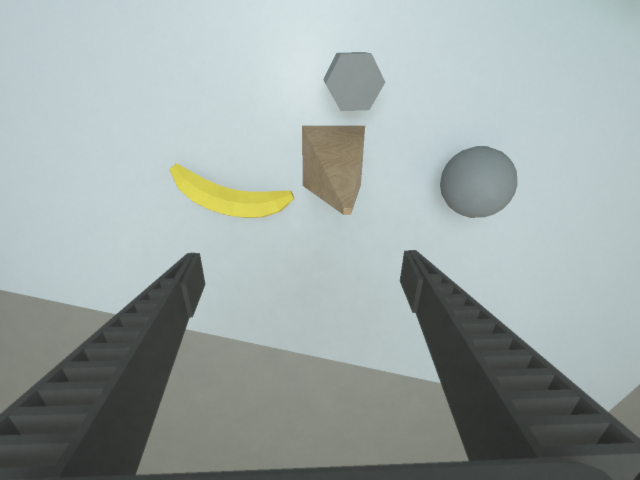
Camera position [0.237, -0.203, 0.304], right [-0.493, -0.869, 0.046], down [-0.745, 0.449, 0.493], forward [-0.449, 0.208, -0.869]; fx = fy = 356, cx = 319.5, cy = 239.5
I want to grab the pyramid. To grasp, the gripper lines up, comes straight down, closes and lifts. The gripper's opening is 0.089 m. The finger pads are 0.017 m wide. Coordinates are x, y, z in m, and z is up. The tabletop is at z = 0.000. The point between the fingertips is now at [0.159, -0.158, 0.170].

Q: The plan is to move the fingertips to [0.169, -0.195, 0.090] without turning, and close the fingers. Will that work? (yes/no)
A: no
